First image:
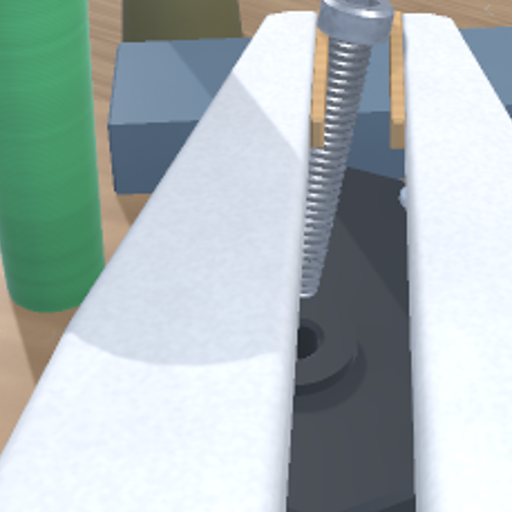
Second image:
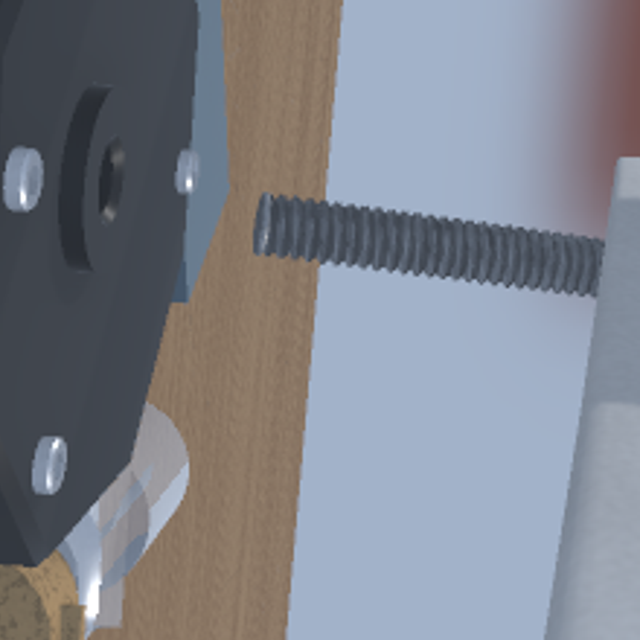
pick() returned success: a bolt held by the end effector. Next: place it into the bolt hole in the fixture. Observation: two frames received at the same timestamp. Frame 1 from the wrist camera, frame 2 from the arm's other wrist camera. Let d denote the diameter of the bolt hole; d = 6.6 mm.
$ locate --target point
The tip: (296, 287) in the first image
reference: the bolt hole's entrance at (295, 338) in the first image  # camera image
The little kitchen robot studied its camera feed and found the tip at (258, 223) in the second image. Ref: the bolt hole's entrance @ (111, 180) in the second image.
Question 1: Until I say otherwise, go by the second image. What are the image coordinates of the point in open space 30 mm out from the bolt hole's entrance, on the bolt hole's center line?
(445, 210)
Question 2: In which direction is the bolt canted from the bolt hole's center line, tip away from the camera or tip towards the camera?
Towards
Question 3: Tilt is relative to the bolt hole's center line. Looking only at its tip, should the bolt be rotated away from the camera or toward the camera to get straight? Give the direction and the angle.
Away from the camera, 17°
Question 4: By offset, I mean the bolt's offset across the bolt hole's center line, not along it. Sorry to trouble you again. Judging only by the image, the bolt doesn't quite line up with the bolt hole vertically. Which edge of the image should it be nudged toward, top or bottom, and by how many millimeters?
Top, 2.7 mm
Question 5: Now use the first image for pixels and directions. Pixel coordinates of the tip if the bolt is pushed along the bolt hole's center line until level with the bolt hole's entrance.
(297, 362)
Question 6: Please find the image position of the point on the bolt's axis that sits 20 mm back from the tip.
(326, 152)
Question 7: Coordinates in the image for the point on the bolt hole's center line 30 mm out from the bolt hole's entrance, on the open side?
(293, 170)
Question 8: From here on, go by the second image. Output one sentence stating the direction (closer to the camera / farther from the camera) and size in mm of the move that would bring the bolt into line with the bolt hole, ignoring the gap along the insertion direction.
Move it 3.6 mm farther from the camera.
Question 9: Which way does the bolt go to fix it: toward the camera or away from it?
Away from the camera, 3.6 mm.
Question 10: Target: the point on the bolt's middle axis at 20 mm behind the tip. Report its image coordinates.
(476, 252)
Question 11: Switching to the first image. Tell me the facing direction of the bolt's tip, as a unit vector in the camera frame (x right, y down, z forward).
[-0.22, 0.94, 0.26]
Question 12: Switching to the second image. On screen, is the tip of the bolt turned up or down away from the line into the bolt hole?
up
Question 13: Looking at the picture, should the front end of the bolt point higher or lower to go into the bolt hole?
lower
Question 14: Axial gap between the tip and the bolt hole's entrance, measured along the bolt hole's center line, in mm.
14.0 mm
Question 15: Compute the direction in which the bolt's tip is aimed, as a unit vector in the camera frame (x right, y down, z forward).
[-0.92, -0.14, -0.37]
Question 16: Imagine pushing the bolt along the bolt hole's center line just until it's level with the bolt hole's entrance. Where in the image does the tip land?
(97, 209)
